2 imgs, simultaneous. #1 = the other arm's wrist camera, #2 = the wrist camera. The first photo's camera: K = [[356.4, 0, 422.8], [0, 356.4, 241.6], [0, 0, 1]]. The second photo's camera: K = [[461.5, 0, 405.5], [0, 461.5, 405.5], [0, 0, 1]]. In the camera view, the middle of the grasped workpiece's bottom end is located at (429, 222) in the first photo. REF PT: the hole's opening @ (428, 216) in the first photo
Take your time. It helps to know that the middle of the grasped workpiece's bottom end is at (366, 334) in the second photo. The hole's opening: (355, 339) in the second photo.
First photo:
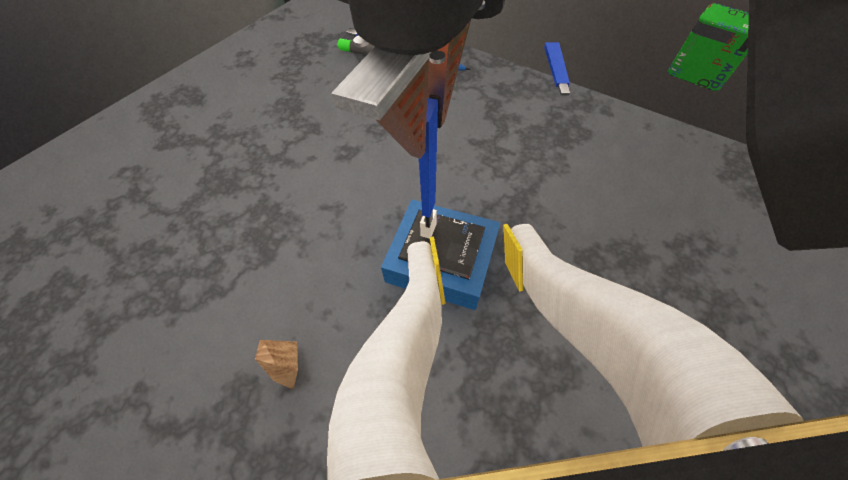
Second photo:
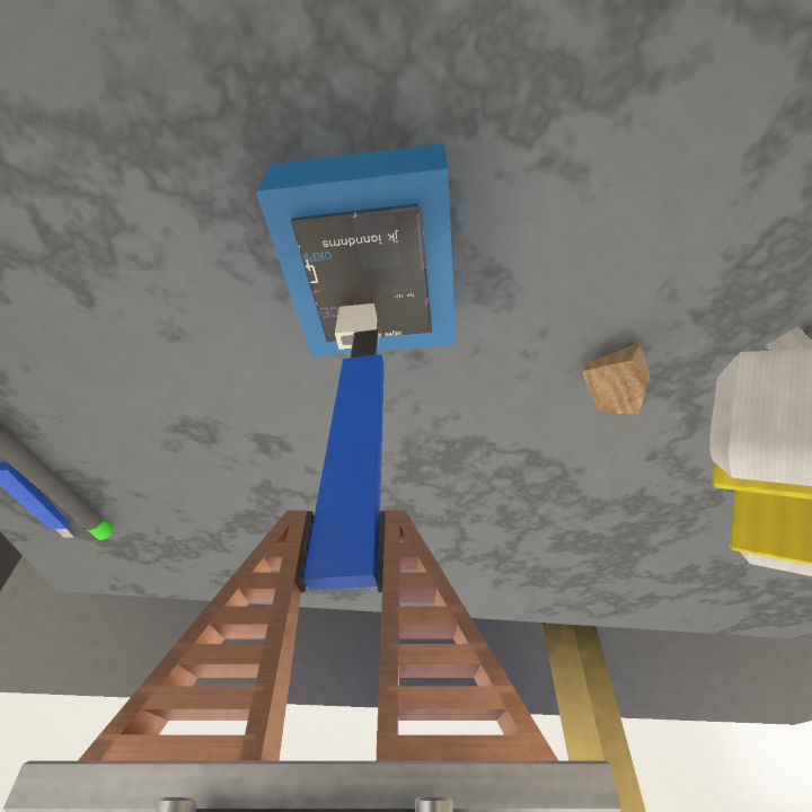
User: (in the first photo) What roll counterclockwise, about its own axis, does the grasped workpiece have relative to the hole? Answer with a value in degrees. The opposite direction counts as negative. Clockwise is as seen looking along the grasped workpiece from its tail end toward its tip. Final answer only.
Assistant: 2
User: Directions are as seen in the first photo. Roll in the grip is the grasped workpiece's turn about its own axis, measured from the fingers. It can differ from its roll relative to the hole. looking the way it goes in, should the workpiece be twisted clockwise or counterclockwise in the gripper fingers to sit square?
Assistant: clockwise
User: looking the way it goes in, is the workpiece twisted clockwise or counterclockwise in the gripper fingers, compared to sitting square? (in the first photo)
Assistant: counterclockwise
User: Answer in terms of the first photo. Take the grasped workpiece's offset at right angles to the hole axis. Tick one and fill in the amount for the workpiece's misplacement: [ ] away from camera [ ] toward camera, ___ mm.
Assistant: Toward camera, 5 mm
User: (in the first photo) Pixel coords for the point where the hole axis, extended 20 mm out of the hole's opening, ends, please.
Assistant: (427, 196)
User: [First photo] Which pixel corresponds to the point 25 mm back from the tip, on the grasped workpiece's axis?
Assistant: (428, 196)
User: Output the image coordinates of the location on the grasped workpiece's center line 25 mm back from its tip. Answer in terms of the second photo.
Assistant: (361, 386)
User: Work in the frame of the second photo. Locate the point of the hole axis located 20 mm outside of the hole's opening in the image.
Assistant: (349, 380)
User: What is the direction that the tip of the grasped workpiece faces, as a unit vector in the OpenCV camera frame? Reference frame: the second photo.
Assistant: [0.00, -0.72, 0.69]
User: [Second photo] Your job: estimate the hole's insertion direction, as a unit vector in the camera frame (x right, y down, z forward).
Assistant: [0.00, -0.72, 0.69]
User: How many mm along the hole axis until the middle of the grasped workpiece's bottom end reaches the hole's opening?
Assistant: 0 mm
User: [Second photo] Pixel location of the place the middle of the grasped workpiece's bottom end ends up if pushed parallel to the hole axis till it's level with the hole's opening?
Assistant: (366, 333)
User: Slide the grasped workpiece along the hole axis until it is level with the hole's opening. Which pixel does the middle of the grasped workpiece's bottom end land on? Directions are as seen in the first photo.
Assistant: (429, 222)
